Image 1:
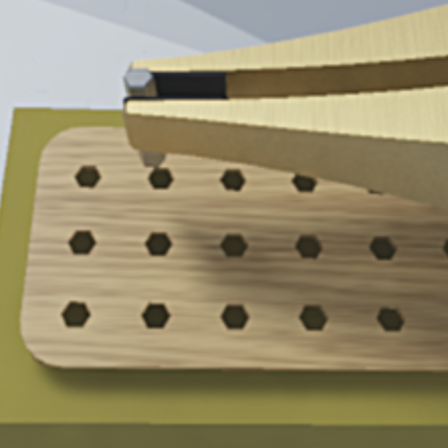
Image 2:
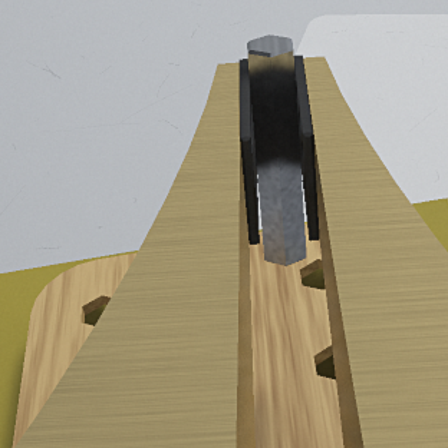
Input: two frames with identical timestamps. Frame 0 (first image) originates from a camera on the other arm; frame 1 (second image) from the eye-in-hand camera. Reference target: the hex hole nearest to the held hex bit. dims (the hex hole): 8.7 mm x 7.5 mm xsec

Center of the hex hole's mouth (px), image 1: (160, 178)
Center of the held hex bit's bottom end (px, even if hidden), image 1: (153, 158)
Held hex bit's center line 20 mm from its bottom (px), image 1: (145, 117)
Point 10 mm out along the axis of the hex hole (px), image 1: (161, 163)
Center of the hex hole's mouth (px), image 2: (336, 361)
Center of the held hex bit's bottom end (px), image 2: (285, 254)
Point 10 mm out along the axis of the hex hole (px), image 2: (329, 319)
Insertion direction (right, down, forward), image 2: [0.17, 0.86, 0.48]
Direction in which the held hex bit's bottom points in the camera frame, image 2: [0.08, 0.92, 0.39]
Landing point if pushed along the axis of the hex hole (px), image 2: (304, 357)
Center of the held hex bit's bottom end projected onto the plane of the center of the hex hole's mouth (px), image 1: (153, 194)
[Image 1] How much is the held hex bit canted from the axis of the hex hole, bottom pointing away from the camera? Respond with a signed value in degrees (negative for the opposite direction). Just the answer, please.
-6
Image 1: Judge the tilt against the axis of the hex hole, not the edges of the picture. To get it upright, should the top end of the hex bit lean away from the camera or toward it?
toward
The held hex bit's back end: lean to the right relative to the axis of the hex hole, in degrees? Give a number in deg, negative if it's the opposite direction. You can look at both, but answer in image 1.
-6
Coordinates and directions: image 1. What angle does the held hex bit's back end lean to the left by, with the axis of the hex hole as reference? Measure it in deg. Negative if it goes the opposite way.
6
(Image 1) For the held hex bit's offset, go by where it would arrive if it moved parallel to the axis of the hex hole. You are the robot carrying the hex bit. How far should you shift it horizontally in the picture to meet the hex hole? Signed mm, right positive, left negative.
+2.3 mm
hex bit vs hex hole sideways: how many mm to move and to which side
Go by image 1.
2.3 mm, right
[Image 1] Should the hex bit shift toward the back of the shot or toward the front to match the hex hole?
Toward the back
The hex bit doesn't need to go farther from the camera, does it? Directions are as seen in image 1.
Yes, it does.
